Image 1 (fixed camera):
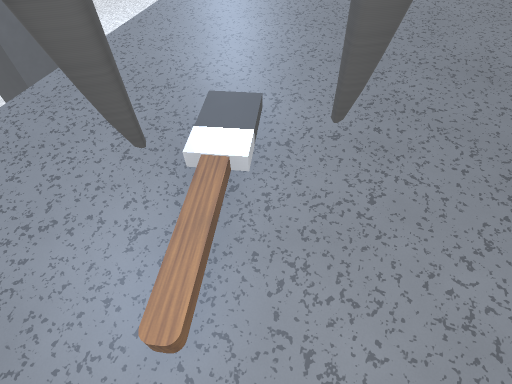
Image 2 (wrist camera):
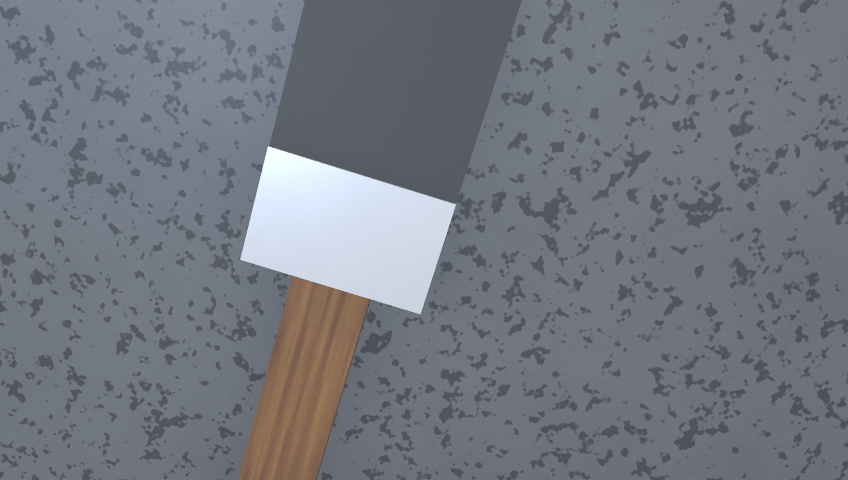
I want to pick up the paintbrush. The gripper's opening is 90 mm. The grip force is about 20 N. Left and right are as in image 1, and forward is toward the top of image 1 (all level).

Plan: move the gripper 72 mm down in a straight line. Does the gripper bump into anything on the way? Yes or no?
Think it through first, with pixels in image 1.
Path of the gripper's tip: (241, 131) to (248, 218)
Height above the table: 49 mm to -22 mm
After 51 mm, a finger hits the table at (167, 206).
Answer: Yes
